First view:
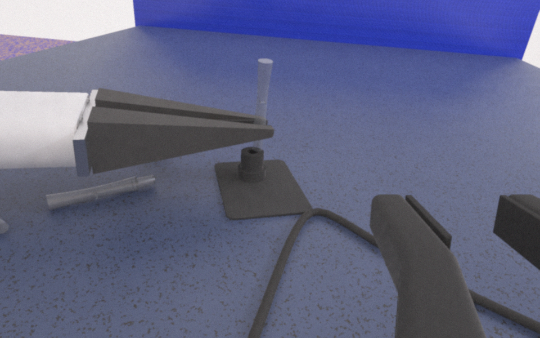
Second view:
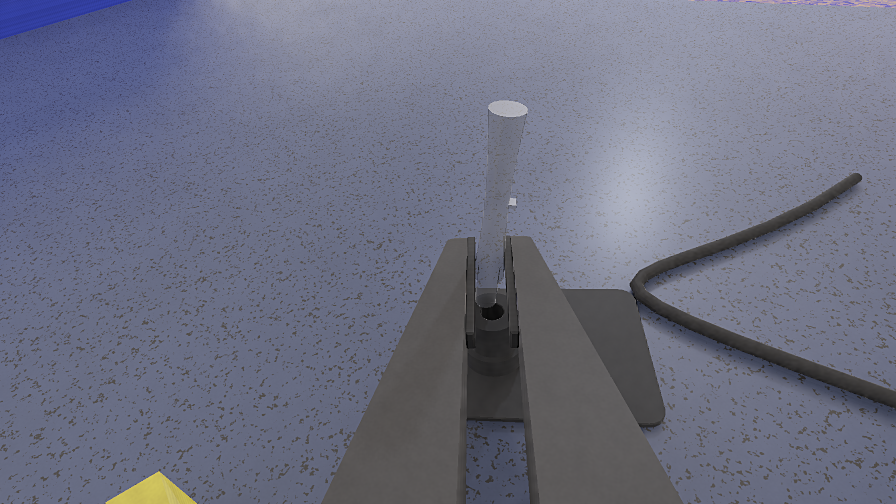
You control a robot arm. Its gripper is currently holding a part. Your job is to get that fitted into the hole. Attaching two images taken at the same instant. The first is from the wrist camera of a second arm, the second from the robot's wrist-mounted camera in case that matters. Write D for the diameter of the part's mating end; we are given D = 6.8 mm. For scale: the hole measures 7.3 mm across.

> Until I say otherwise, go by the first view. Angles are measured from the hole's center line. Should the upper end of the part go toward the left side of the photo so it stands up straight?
Yes
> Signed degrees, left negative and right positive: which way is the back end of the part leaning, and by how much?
+2.0°
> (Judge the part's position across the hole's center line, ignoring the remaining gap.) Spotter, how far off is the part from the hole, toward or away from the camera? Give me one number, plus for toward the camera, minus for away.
-3.2 mm
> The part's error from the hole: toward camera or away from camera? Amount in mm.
Away from camera, 3.2 mm.
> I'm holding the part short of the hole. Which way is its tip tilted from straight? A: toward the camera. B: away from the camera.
B
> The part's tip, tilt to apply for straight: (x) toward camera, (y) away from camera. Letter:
x
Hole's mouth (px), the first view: [252, 151]
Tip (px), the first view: [257, 149]
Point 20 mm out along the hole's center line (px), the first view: [253, 125]
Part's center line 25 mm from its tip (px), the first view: [260, 118]
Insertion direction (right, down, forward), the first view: [-0.06, 0.89, 0.46]
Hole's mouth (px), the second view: [492, 311]
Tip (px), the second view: [485, 300]
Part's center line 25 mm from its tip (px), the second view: [492, 240]
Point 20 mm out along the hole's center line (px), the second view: [490, 264]
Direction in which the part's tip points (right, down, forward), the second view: [-0.04, 0.77, 0.64]
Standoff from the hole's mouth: 0.5 mm
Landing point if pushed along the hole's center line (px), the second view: [485, 301]
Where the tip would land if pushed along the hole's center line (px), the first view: [257, 149]
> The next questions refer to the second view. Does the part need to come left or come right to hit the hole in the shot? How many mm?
Right, 2.1 mm
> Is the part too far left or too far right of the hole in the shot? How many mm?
Left, 2.1 mm
